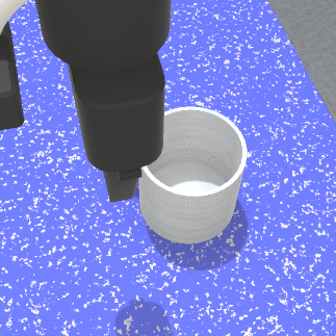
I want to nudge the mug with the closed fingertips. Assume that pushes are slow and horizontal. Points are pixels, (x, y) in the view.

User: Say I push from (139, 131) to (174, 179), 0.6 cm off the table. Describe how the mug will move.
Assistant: It slides along with almost no turn.

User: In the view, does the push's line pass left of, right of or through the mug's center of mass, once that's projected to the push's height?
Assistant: Through it

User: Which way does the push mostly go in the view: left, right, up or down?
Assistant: down
